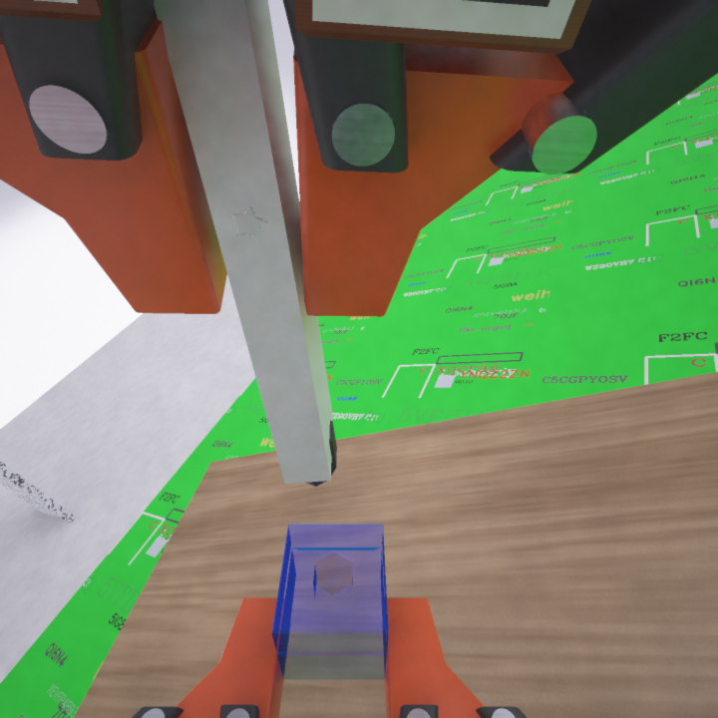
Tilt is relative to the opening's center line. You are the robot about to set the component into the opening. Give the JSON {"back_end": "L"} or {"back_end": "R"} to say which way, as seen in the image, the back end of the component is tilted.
{"back_end": "L"}
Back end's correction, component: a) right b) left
a
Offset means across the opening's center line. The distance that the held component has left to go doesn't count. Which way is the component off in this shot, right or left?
It's off to the left.
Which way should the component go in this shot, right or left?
It should go right.
